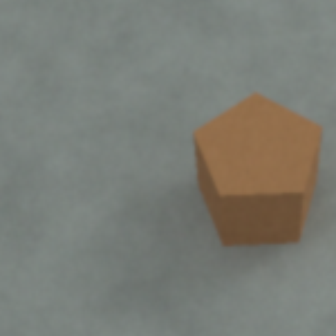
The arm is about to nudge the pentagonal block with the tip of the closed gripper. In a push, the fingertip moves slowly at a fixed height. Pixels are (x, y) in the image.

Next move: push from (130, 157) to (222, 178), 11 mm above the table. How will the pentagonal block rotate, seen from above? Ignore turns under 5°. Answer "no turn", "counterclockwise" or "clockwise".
no turn
